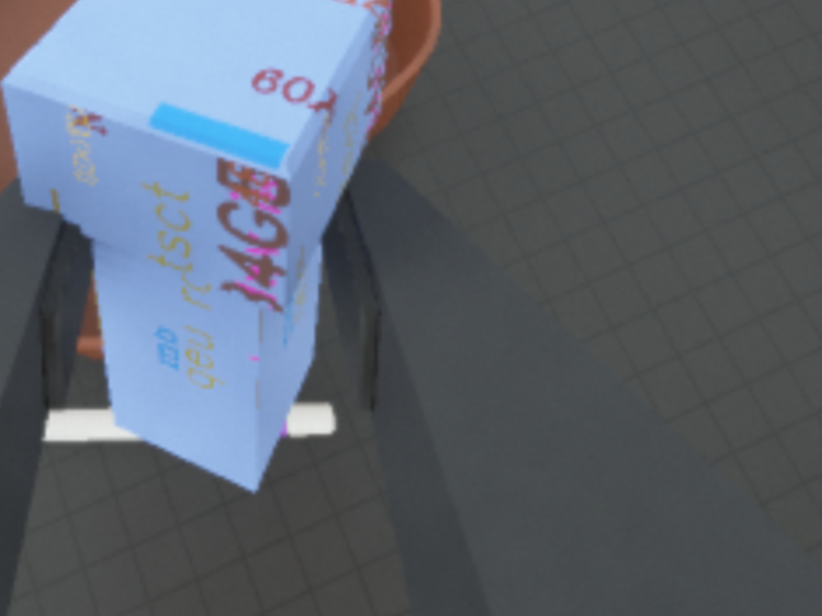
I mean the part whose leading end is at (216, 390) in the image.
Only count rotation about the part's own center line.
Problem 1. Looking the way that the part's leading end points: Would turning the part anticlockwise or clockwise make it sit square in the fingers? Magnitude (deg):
26° anticlockwise

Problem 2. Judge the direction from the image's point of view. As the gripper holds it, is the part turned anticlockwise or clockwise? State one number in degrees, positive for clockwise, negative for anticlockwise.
26

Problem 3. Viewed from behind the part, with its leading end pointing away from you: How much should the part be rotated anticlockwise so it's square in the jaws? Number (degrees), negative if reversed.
26

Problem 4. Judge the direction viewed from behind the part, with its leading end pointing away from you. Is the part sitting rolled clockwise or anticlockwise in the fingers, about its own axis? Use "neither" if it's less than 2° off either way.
clockwise
